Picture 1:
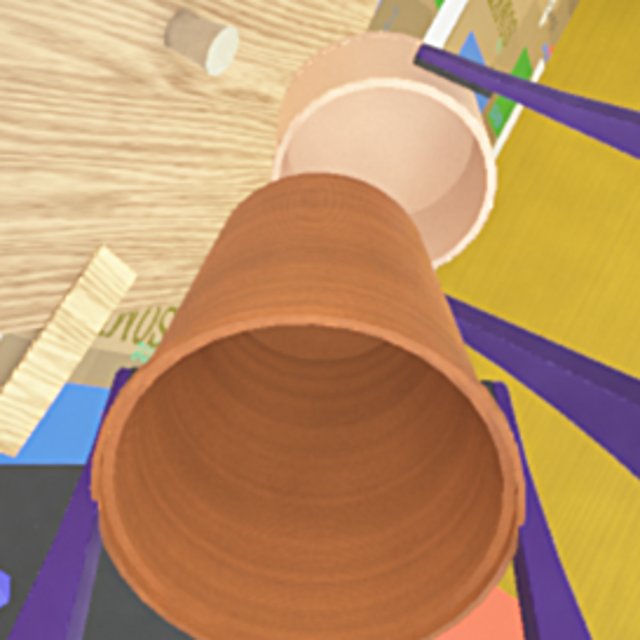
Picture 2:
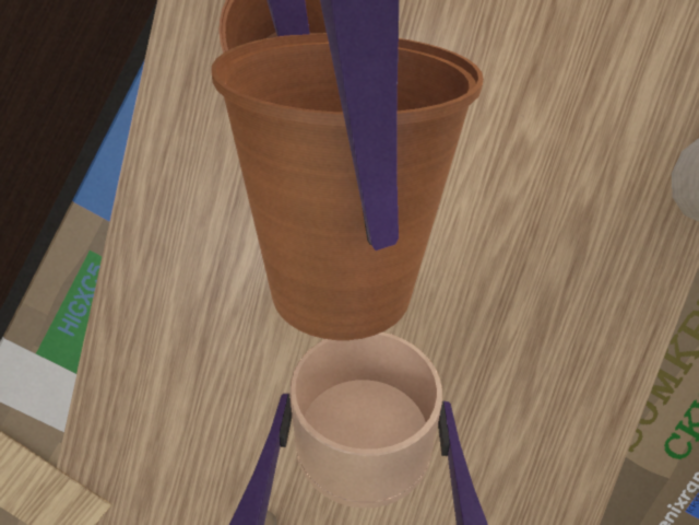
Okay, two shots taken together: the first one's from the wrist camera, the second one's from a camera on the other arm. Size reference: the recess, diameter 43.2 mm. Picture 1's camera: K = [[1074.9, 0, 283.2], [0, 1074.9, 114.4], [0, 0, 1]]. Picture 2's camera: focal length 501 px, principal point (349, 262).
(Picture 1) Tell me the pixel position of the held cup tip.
(319, 270)
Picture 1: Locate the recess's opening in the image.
(382, 183)
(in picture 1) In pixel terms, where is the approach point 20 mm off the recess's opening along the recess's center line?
(386, 230)
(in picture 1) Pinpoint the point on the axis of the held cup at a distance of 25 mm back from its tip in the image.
(315, 345)
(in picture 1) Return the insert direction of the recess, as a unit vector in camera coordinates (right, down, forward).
[0.05, -0.38, 0.92]
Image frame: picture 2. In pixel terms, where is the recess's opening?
(365, 384)
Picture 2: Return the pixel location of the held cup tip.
(341, 290)
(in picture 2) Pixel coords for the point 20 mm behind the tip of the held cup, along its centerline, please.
(343, 232)
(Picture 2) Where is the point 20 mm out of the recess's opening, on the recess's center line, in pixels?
(367, 340)
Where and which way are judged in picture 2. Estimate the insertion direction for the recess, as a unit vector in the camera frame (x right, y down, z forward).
[0.00, 0.78, 0.62]
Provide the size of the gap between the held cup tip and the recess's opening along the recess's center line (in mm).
29.1
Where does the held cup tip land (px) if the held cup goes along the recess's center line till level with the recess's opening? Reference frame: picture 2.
(341, 357)
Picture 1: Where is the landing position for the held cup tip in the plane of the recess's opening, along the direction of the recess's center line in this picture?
(322, 198)
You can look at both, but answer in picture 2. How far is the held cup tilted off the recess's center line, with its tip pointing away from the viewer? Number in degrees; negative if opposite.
-1
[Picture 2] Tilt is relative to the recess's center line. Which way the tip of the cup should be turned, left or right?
It should be turned to the right.
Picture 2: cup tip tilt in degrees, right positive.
-2
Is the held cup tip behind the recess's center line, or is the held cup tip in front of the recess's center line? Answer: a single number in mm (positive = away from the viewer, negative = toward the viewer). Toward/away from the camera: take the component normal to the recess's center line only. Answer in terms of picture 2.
10.6
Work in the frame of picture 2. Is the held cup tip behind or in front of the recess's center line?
Behind
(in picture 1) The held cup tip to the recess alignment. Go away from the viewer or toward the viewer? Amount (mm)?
3.1 mm toward
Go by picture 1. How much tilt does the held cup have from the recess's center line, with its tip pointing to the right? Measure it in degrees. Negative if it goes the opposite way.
1
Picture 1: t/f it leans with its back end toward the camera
true
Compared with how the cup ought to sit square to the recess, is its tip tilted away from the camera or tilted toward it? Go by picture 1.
Away from the camera
